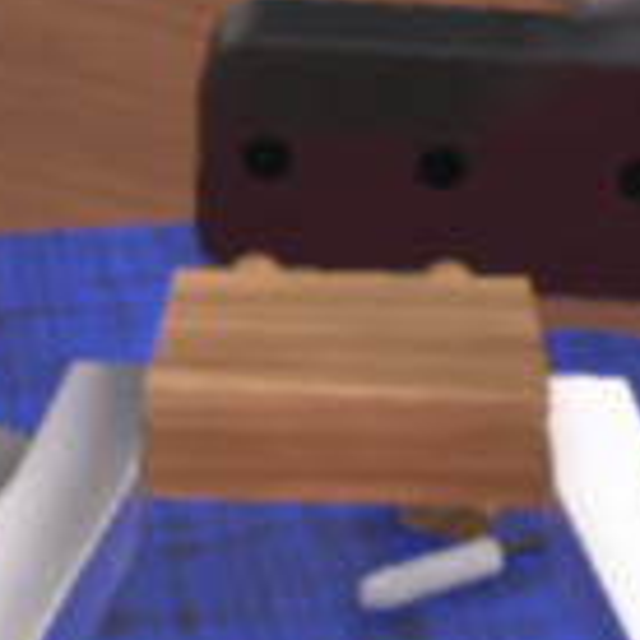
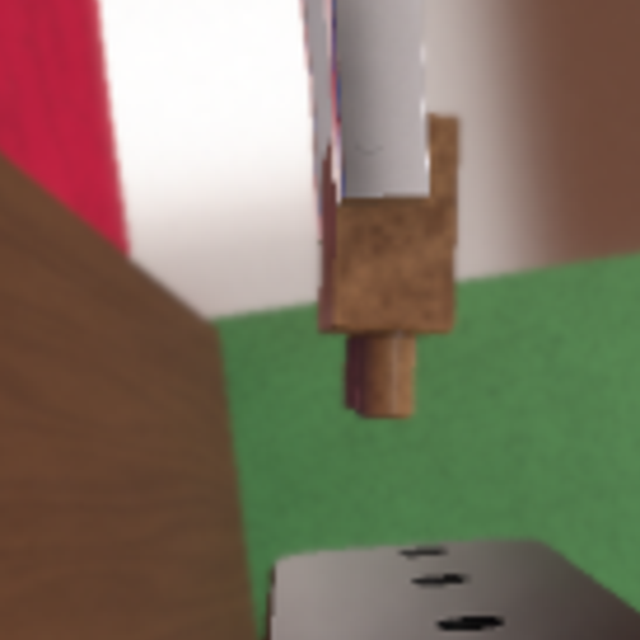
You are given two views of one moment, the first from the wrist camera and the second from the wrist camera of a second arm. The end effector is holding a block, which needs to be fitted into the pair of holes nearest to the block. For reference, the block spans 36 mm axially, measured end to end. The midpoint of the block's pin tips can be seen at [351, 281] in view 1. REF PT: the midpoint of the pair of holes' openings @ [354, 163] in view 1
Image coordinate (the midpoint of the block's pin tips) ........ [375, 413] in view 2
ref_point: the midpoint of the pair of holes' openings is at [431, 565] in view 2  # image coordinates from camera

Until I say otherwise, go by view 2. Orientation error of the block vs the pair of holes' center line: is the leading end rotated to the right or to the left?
left
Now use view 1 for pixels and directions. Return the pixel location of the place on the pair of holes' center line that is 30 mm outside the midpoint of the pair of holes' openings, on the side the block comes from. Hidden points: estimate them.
[349, 283]
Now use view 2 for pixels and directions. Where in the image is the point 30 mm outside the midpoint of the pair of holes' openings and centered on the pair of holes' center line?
[418, 336]
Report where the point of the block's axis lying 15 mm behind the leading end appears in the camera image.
[379, 299]
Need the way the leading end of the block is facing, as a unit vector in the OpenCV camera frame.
[-0.03, 1.00, -0.04]
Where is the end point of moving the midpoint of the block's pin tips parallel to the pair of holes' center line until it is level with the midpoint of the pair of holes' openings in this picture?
[384, 569]
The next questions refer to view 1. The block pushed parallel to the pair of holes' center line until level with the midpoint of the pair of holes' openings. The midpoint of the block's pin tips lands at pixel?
[354, 201]
